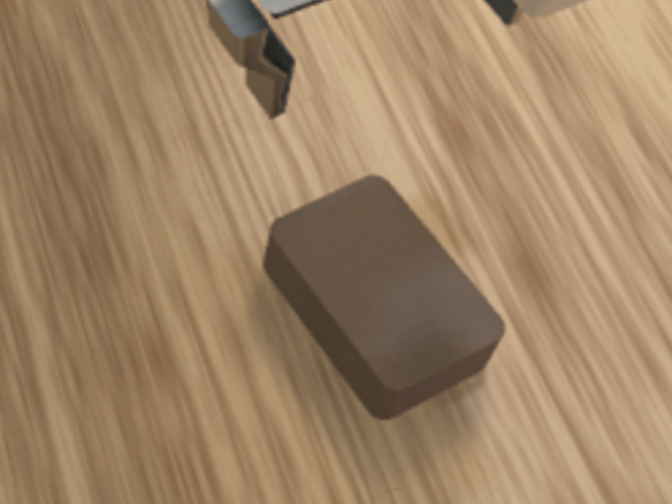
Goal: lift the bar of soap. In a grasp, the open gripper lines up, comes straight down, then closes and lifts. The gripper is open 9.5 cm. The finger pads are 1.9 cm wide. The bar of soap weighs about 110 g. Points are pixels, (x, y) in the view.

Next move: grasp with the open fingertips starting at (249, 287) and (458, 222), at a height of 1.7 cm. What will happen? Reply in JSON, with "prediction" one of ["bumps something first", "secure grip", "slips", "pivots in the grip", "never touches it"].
{"prediction": "secure grip"}
